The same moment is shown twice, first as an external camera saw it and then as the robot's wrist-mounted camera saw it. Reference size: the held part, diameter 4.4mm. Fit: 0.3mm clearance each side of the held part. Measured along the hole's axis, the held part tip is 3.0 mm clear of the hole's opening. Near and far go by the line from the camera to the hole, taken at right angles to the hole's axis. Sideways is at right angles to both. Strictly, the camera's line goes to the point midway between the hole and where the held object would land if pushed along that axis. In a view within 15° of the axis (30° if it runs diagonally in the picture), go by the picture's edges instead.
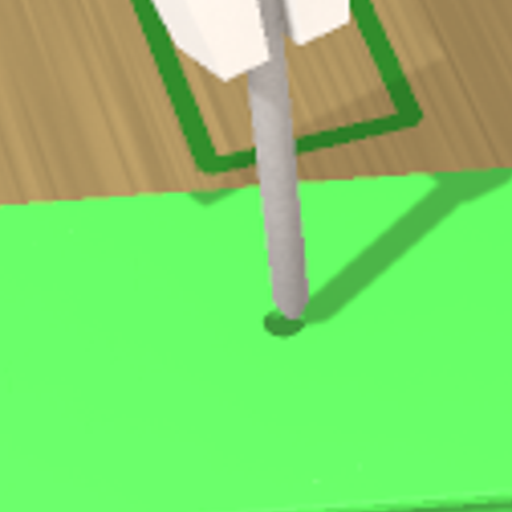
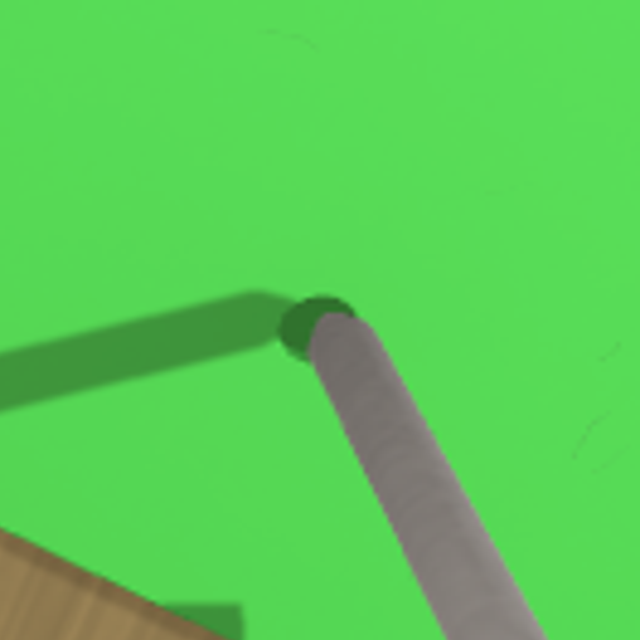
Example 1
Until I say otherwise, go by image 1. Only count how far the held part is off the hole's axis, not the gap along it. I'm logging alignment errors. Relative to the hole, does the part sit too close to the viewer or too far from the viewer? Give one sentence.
It sits too close to the viewer.

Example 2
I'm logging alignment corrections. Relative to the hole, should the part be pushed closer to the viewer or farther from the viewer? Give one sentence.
It should be pushed farther from the viewer.

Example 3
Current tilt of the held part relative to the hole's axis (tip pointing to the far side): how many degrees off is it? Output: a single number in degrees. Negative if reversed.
0

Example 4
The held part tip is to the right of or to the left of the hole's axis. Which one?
right

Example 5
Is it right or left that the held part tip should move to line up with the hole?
left
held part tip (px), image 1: (292, 312)
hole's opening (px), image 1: (284, 320)
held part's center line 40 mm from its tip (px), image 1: (264, 53)
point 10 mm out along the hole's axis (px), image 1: (277, 261)
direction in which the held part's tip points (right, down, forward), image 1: [0.00, 0.57, 0.82]
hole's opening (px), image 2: (318, 331)
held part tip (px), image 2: (332, 326)
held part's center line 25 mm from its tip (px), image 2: (454, 559)
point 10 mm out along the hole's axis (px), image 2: (359, 412)
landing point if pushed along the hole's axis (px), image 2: (320, 303)
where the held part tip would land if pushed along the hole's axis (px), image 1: (294, 330)
